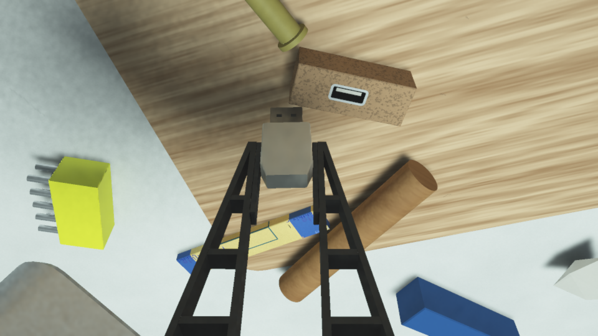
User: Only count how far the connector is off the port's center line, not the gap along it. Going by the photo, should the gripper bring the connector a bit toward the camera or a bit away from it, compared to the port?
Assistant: A bit toward the camera, 6.1 mm.

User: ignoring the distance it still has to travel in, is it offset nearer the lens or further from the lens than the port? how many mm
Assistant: further from the lens, 6.1 mm

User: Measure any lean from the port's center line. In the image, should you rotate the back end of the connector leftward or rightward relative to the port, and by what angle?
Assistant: Leftward, 2°

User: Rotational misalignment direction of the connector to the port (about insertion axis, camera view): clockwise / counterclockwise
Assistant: counterclockwise

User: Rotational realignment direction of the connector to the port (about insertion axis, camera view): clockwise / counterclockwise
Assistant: clockwise

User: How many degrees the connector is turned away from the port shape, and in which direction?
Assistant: 13° counterclockwise

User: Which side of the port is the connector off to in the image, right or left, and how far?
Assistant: Left, 23.4 mm

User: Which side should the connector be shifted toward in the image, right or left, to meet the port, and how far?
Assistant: Right, 23.4 mm
